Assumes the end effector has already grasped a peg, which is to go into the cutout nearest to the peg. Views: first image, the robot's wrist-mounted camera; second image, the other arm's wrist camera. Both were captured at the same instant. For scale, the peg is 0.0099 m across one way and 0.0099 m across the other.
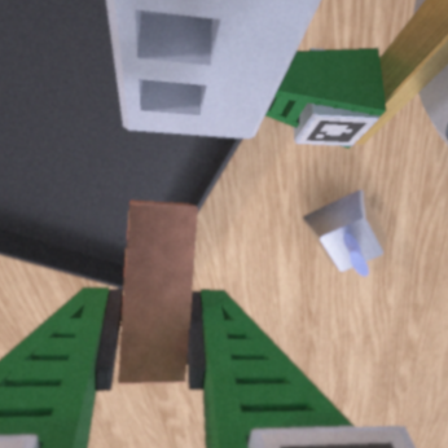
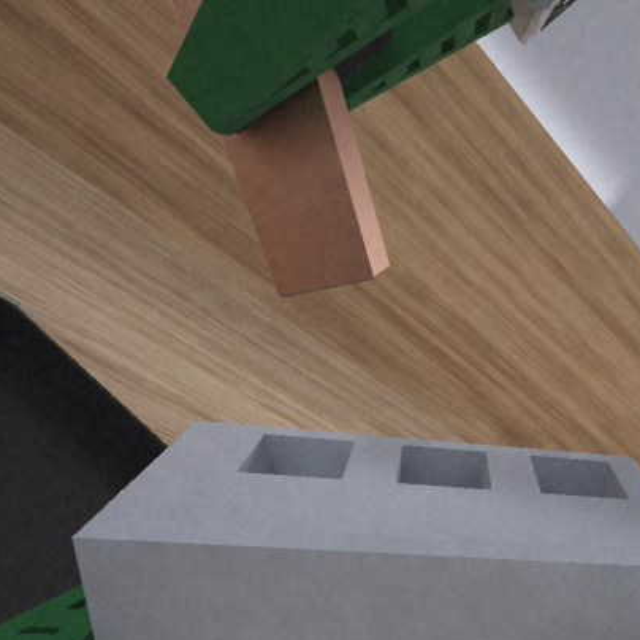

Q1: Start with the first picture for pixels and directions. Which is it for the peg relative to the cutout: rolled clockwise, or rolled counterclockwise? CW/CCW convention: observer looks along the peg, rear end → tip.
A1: Clockwise
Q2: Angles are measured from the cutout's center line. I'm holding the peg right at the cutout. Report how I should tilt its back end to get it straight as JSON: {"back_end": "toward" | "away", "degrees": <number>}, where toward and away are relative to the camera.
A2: {"back_end": "toward", "degrees": 18}
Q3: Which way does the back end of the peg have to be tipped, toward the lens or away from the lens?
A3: Toward the lens
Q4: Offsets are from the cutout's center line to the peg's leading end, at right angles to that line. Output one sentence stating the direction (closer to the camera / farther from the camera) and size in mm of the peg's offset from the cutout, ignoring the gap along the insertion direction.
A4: The peg is 4.2 mm closer to the camera.
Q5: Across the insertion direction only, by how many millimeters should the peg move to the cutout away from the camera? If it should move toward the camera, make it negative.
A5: +4.2 mm
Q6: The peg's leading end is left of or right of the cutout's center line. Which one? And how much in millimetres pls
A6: Left, 0.7 mm
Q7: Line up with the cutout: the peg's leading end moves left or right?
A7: Right
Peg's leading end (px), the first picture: [162, 203]
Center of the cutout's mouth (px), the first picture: [171, 98]
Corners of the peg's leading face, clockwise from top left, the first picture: [129, 199], [189, 203], [198, 206], [130, 202]
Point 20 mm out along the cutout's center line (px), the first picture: [166, 207]
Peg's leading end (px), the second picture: [338, 282]
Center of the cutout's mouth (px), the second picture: [301, 455]
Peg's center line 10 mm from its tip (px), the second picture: [307, 180]
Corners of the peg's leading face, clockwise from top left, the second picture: [279, 298], [307, 284], [390, 268], [374, 279]
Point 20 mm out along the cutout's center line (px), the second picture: [296, 284]
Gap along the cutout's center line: 20.6 mm
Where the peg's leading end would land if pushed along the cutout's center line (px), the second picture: [338, 455]
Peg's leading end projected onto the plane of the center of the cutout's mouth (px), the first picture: [168, 86]
